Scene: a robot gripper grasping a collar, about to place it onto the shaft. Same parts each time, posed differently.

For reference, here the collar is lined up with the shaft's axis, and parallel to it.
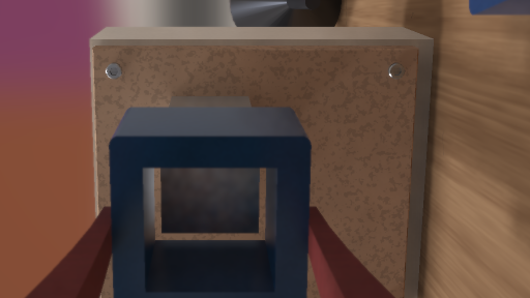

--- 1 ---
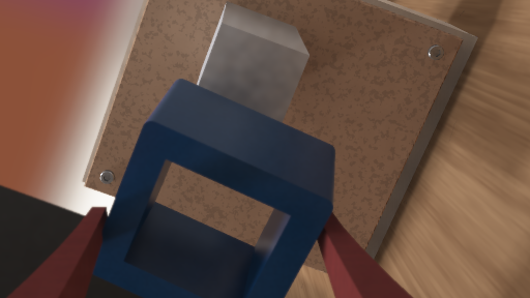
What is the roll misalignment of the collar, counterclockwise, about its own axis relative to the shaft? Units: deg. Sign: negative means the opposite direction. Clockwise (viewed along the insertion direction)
-2
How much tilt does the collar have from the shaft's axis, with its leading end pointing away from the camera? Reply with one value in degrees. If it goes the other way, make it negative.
-7
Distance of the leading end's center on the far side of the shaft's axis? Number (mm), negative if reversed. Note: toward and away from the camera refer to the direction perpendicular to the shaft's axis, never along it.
+16.5
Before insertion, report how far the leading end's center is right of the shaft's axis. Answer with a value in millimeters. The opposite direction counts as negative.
-4.1
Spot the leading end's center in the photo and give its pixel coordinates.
(224, 180)

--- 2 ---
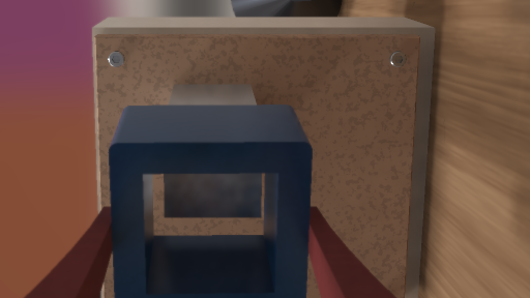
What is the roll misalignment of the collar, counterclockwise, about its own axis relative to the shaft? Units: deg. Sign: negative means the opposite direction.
0
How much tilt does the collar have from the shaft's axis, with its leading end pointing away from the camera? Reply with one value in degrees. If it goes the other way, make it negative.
-4
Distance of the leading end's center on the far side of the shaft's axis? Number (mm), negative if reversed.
+2.1
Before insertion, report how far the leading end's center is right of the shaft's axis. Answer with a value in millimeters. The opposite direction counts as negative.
-0.8
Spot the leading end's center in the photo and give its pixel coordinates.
(208, 184)

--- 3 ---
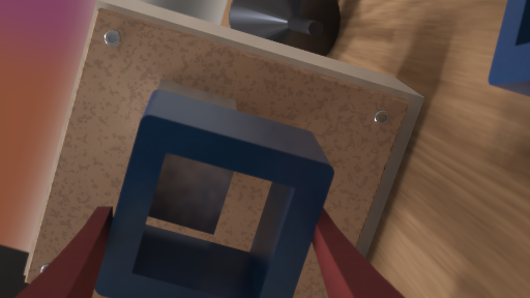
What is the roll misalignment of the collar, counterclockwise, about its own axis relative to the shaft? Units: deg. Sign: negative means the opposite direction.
+1
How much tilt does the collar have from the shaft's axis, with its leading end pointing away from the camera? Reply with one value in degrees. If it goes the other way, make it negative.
0
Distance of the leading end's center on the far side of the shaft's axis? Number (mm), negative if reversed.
+1.7
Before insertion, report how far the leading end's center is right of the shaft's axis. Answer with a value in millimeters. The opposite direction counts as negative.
+6.2
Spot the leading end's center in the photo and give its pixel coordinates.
(212, 187)
